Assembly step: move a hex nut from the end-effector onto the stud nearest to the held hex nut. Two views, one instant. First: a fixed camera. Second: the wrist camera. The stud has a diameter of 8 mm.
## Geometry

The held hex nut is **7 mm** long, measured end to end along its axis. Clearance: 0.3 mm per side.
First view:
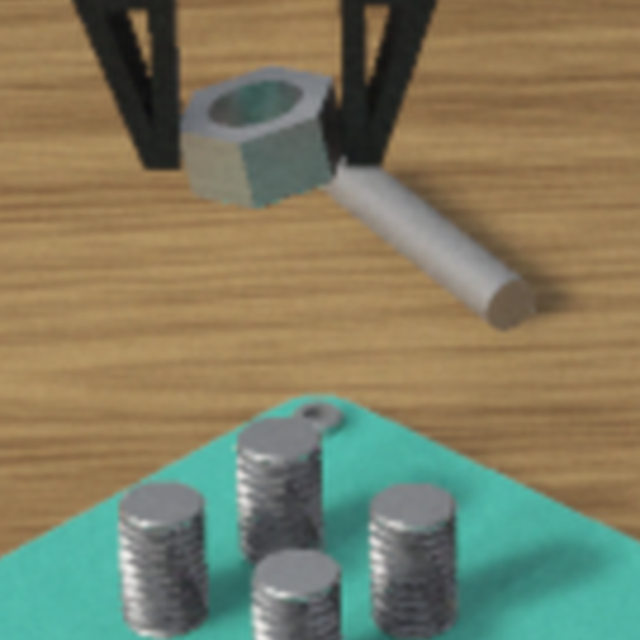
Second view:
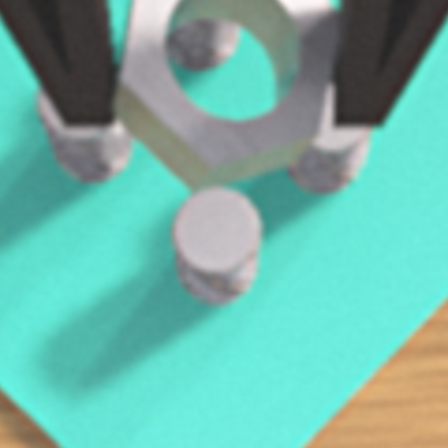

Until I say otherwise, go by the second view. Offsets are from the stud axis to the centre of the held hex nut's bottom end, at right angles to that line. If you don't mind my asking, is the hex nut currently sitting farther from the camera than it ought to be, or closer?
farther
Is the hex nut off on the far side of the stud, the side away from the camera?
Yes
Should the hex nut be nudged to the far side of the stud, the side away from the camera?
No
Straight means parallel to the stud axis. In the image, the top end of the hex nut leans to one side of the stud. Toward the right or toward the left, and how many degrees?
Toward the right, 11°
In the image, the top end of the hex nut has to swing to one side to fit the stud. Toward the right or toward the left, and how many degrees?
Toward the left, 11°
